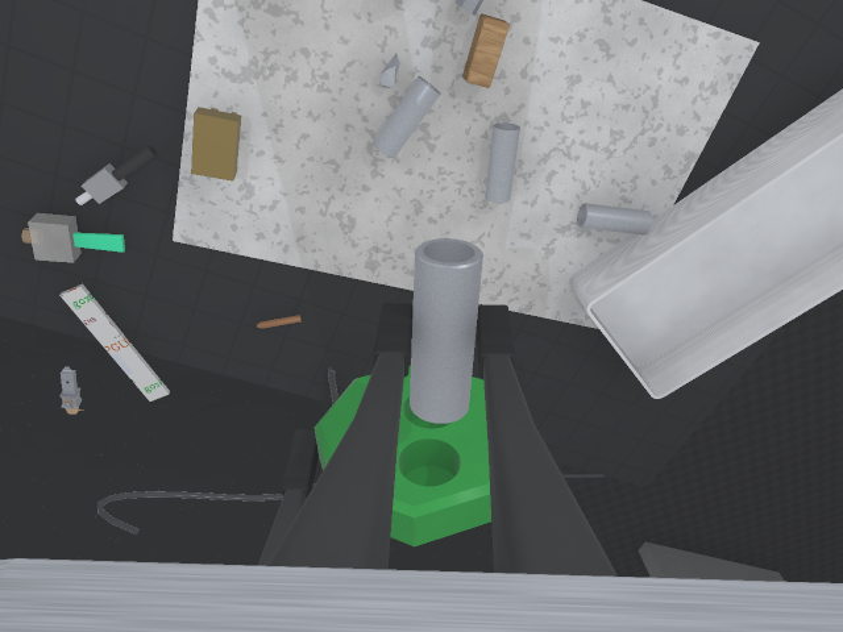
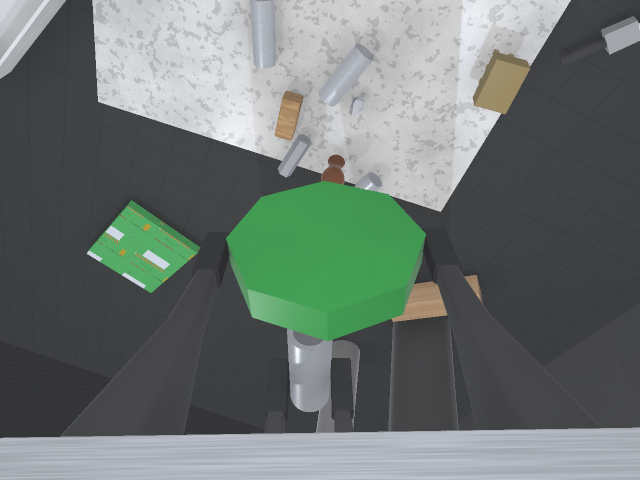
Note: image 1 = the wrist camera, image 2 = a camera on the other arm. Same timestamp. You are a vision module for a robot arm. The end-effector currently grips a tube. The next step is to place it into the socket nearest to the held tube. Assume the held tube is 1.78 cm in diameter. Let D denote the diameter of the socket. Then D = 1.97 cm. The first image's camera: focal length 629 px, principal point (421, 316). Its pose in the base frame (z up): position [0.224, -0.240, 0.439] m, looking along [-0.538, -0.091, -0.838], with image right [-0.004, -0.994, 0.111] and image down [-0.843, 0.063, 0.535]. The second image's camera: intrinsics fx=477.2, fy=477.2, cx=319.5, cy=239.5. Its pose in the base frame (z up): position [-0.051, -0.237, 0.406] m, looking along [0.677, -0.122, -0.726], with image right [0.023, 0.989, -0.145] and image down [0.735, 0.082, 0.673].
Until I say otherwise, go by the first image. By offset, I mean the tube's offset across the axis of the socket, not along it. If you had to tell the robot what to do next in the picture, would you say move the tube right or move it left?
I'd say move it left.

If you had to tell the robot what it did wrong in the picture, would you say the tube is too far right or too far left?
I'd say it's too far right.

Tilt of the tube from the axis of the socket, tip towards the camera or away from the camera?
towards

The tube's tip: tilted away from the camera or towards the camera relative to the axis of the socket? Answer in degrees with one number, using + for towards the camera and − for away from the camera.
+4

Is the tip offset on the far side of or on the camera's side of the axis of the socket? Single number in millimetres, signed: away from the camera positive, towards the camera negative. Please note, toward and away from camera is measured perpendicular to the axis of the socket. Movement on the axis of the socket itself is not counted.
+3.6

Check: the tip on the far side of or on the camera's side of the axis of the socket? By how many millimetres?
far side, 3.6 mm

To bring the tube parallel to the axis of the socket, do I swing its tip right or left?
right

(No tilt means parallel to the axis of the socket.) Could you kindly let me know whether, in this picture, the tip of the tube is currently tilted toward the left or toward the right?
The tip is tilted toward the left.
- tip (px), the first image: (439, 404)
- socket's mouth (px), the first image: (429, 461)
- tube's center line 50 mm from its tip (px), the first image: (449, 252)
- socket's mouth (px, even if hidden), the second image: (315, 300)
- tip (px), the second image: (310, 331)
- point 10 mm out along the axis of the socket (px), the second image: (316, 318)
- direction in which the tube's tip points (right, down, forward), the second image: [0.02, -0.71, -0.70]
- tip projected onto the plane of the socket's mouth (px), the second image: (307, 293)
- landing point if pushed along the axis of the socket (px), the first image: (438, 453)

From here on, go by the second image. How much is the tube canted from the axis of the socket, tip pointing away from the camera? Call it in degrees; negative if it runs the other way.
-4

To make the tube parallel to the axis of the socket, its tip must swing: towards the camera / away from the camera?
away

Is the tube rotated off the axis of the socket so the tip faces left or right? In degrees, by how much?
right, 2°

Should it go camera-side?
Yes.

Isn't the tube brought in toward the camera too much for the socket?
No
